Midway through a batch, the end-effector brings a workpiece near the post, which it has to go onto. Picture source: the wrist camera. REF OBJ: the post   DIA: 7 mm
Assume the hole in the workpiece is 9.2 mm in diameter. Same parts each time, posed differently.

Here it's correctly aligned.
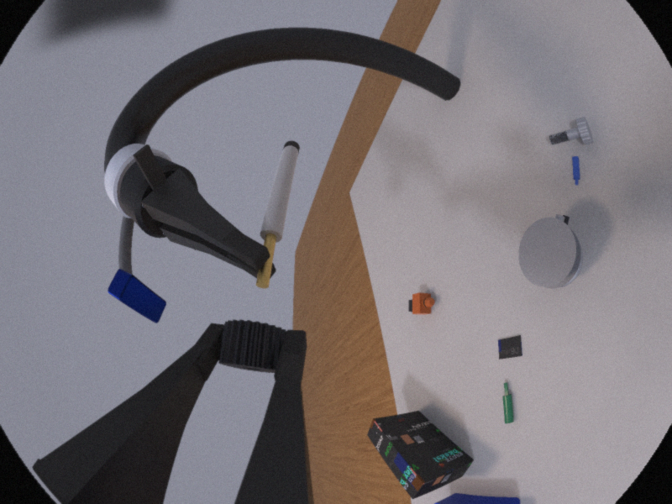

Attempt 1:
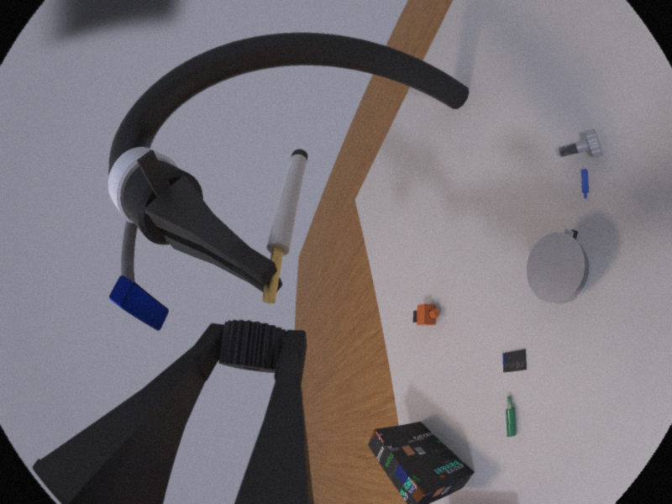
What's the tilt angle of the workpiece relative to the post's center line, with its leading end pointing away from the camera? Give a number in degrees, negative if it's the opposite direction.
-0.8
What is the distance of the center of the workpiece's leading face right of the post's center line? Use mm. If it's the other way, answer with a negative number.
-4

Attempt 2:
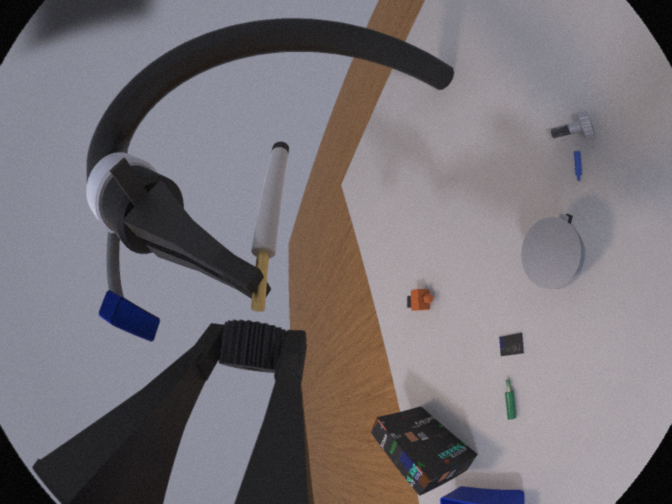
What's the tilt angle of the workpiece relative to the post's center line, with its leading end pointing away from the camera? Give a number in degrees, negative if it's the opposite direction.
1.4
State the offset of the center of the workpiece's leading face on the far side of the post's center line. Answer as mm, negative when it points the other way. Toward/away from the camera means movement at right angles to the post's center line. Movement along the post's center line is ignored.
2
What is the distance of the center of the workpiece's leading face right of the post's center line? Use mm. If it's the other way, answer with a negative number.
0

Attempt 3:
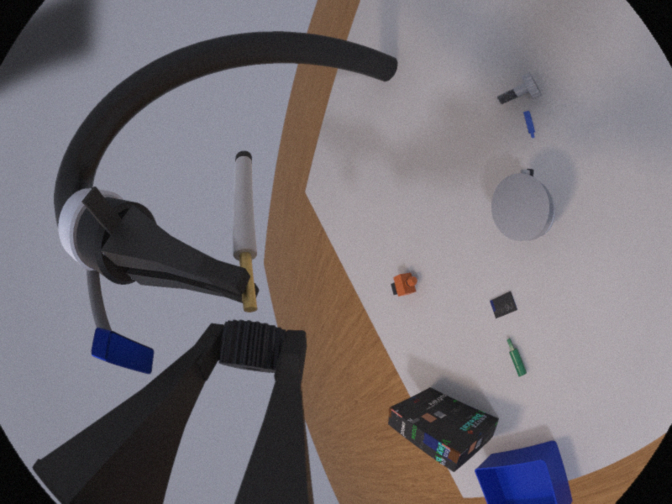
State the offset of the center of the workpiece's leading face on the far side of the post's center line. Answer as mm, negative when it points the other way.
4
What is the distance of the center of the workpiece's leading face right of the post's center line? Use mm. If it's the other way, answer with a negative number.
1

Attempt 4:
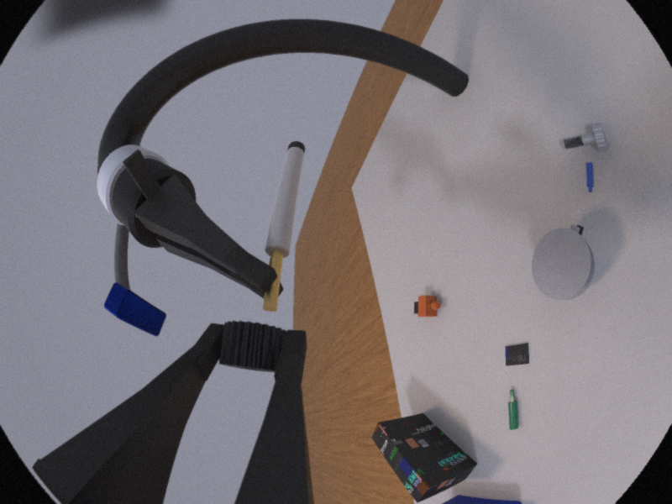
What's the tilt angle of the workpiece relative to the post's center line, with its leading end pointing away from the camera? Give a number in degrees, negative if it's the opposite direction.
0.0
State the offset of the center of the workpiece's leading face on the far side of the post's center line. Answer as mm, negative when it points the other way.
5
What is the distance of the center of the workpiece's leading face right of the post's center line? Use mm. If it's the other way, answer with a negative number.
-6
